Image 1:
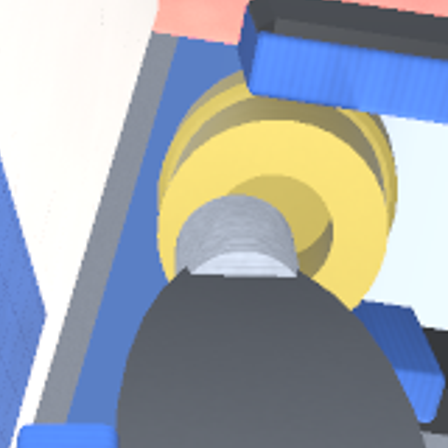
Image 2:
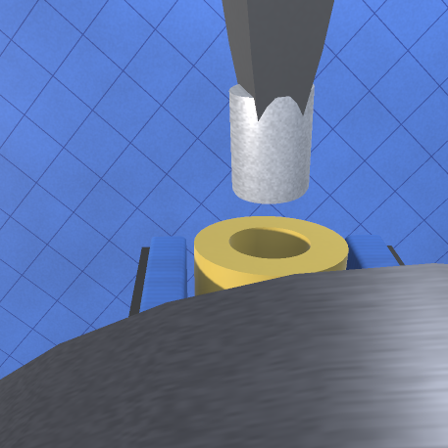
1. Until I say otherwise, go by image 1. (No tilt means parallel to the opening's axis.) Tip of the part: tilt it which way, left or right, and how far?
6° to the right

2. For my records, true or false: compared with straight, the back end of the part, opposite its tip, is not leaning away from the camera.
False

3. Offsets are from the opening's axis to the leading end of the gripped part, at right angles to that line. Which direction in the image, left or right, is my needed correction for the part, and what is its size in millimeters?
Right, 3.4 mm

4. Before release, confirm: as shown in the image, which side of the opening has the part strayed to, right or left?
Left

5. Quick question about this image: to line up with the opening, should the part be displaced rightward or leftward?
It should be displaced rightward.
